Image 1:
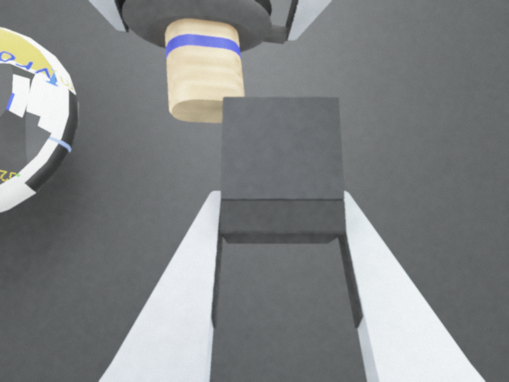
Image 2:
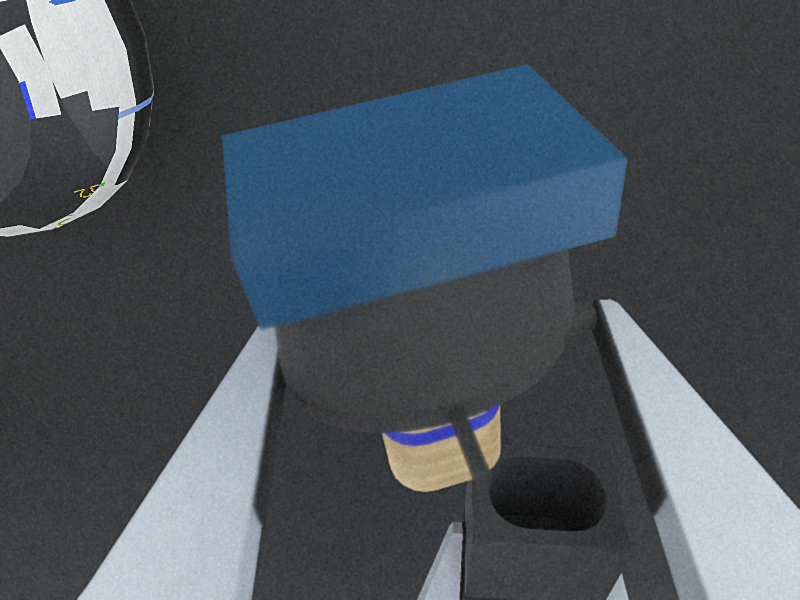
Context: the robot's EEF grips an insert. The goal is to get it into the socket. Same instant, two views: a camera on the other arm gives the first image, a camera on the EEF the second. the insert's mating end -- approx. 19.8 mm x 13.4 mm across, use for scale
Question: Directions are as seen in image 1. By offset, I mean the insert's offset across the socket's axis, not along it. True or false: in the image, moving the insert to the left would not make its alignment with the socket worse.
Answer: False
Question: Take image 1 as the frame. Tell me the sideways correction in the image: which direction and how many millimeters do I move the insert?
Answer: Right, 18 mm
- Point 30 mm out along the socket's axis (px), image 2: (578, 386)
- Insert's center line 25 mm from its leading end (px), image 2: (432, 362)
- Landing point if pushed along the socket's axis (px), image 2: (444, 462)
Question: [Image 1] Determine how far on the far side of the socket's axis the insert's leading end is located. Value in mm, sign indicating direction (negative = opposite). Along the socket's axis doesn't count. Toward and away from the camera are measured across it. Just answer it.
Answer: 5
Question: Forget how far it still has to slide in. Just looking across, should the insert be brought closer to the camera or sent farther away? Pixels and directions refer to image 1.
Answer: closer
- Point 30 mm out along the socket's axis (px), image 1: (276, 10)
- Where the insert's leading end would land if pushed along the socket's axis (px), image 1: (207, 122)
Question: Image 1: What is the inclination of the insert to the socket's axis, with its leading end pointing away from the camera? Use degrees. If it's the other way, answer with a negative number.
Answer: 0
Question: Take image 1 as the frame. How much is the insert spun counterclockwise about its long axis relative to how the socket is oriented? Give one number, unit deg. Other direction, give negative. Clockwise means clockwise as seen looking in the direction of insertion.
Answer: 18
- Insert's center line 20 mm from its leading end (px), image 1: (202, 45)
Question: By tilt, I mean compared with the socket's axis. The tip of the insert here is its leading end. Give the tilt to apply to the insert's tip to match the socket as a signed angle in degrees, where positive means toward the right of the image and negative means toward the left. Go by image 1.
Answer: -6°
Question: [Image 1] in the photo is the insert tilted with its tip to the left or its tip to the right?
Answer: right
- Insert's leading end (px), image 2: (444, 453)
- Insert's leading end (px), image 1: (208, 111)
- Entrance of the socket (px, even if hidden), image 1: (278, 114)
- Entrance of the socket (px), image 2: (546, 492)
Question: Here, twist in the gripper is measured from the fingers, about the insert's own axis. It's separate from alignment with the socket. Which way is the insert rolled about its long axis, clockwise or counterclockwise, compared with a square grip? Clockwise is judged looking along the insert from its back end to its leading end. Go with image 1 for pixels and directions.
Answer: Counterclockwise
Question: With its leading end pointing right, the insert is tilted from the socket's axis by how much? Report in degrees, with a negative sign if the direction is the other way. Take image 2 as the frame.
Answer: 6
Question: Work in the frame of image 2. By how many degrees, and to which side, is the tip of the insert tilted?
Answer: 6° to the right
